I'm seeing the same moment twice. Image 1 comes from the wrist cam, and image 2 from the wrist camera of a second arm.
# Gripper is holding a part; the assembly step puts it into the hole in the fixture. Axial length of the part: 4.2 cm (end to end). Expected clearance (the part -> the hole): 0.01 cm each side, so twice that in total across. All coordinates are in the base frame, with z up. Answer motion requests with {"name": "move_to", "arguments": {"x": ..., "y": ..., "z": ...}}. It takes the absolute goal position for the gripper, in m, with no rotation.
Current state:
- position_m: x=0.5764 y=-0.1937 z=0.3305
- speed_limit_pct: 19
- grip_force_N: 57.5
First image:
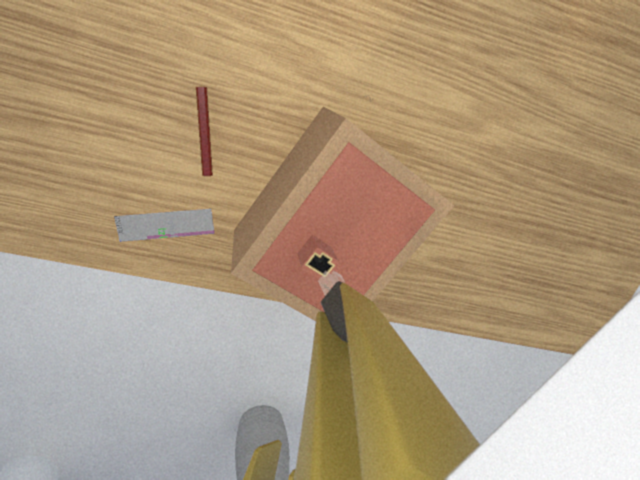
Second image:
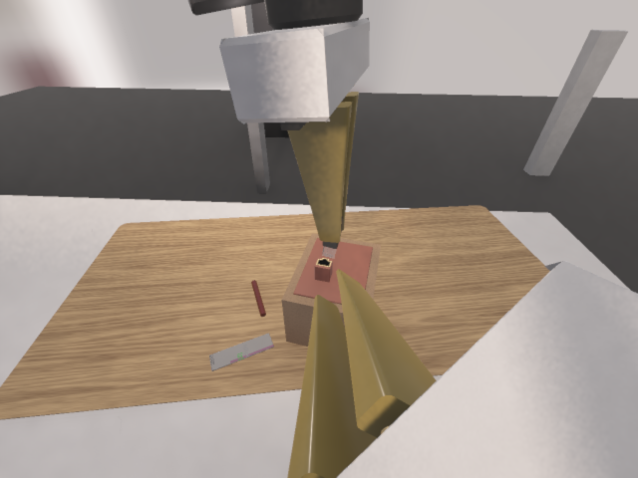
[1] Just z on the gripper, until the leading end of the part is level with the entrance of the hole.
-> {"name": "move_to", "arguments": {"x": 0.5764, "y": -0.1937, "z": 0.3187}}
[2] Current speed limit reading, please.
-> 19%
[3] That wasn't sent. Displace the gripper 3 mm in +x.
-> {"name": "move_to", "arguments": {"x": 0.5794, "y": -0.1937, "z": 0.3305}}
